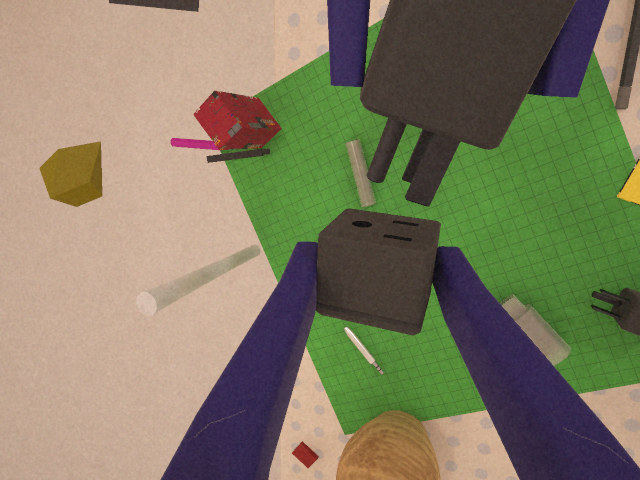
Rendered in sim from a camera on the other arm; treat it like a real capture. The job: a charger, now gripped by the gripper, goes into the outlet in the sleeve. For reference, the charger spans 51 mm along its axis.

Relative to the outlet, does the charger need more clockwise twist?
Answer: Yes.

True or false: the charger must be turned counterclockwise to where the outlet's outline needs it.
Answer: False

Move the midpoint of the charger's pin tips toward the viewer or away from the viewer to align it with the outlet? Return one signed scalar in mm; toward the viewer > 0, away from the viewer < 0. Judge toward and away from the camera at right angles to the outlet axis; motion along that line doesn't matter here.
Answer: -0.4

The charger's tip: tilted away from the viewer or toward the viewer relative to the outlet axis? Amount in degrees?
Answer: Away, 8 deg

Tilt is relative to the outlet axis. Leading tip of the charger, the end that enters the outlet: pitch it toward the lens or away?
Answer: Toward the lens

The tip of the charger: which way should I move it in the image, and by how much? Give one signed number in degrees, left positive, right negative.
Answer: -16°

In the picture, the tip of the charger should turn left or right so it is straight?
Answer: right
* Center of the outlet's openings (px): (382, 227)
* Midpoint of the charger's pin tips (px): (395, 186)
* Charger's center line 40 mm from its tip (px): (464, 23)
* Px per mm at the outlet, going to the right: 3.7
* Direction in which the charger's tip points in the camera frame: [-0.28, 0.82, 0.50]

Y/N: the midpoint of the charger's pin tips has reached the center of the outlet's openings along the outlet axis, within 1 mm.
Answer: No
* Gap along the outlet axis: 11.7 mm
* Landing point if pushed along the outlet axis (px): (391, 228)
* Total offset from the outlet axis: 2.3 mm
